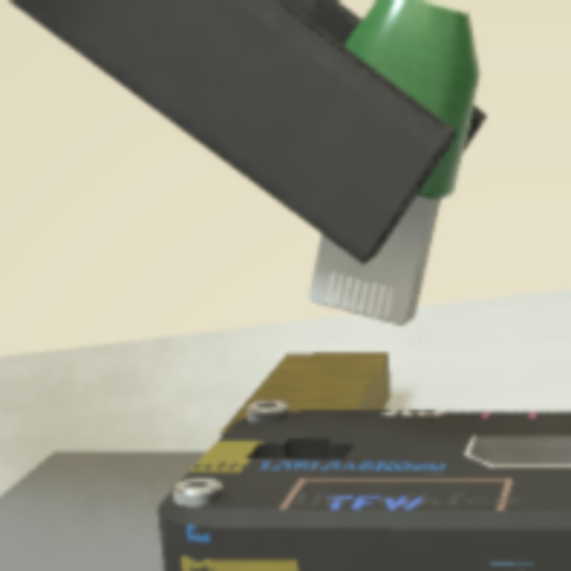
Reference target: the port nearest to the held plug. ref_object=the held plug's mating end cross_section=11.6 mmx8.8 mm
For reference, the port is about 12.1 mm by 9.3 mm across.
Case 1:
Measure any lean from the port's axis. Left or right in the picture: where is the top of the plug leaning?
Right
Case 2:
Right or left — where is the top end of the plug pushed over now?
It is pushed over to the right.
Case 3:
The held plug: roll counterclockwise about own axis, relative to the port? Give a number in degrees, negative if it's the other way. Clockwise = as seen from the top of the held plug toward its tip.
-3
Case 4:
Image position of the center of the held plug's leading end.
(361, 310)
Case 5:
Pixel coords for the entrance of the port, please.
(300, 451)
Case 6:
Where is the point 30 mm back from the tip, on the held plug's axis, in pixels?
(416, 46)
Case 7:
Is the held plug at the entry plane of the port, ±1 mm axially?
no
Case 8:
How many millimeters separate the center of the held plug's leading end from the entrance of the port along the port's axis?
16.9 mm
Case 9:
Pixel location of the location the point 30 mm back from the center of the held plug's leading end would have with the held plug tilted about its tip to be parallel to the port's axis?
(346, 39)
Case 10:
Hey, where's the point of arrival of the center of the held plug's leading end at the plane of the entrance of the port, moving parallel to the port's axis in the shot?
(369, 450)
